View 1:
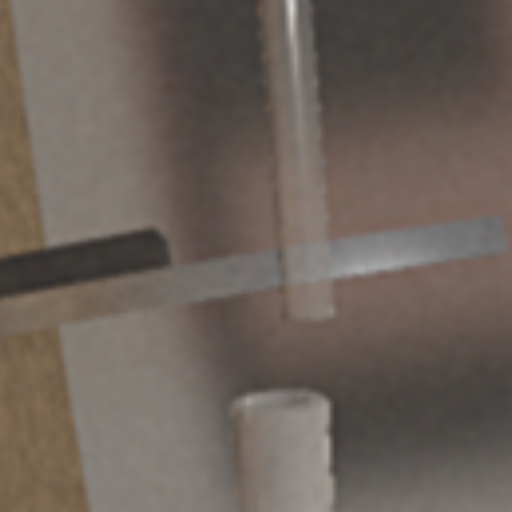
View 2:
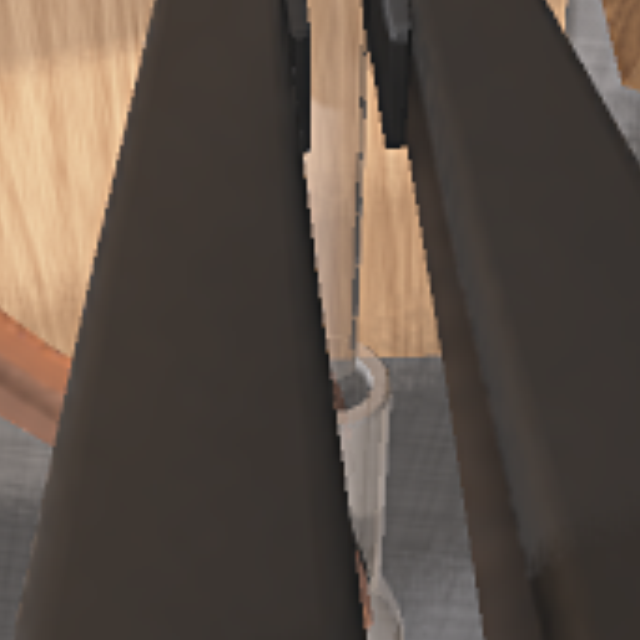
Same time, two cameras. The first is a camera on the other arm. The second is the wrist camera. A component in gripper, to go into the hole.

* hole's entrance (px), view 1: (278, 400)
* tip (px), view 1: (307, 316)
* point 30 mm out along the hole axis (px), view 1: (256, 94)
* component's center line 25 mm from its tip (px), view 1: (288, 57)
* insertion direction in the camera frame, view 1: [0.08, 0.96, 0.26]
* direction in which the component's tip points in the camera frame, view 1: [0.08, 0.96, 0.26]
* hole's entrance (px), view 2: (335, 380)
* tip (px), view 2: (326, 356)
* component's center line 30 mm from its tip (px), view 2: (331, 108)
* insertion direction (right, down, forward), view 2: [0.04, 0.74, 0.68]
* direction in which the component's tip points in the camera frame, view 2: [0.04, 0.74, 0.68]
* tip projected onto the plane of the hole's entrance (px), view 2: (325, 413)
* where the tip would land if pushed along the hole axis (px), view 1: (312, 400)

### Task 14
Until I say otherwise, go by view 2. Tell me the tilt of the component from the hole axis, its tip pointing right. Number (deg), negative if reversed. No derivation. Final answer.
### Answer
0.0

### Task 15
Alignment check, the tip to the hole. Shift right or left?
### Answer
right

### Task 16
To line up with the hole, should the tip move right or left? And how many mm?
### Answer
right, 0.8 mm

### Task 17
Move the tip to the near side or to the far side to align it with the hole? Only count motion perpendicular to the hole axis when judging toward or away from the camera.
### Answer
far side

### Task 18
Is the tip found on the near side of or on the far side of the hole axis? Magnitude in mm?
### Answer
near side, 3.4 mm

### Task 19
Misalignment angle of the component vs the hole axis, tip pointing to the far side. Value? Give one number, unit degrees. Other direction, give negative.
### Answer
0.0

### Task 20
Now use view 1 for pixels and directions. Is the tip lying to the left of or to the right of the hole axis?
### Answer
right

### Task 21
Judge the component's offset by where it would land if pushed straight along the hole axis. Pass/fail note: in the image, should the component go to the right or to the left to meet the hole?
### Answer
To the left
